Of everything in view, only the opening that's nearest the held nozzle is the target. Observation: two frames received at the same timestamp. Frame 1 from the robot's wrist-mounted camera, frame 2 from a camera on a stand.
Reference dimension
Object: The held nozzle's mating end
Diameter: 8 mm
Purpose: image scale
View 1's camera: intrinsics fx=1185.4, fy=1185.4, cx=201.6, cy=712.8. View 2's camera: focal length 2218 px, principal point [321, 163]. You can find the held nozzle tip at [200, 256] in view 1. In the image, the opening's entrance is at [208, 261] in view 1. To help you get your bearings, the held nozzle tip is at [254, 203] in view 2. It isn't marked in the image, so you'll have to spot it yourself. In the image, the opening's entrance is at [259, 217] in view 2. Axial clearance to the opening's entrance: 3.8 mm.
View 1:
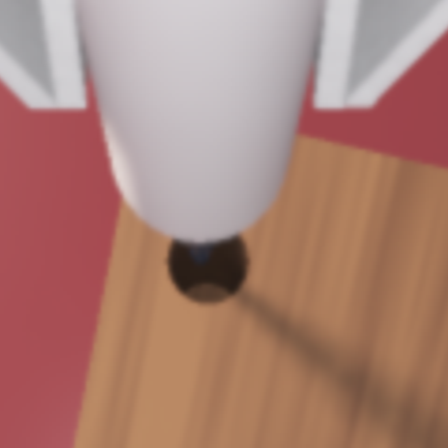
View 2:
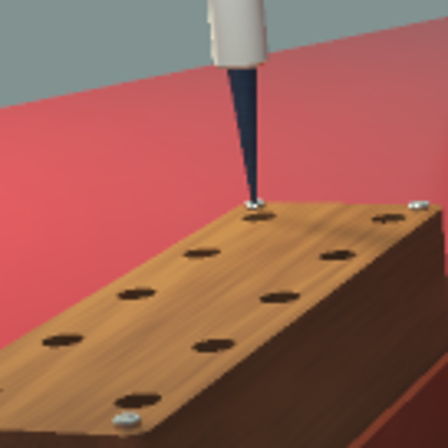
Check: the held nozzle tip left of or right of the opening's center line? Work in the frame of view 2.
Left

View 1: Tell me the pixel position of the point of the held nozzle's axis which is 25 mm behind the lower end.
[200, 192]

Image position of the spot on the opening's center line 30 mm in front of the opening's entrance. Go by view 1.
[209, 185]

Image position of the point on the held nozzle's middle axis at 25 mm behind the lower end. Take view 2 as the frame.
[245, 108]

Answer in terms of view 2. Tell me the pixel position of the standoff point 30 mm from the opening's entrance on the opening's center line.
[248, 103]

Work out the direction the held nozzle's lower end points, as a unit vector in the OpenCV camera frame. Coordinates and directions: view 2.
[0.08, 0.97, 0.21]

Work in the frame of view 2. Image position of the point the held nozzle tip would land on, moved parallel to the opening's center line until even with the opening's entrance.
[255, 217]

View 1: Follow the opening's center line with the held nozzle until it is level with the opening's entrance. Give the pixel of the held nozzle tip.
[200, 263]
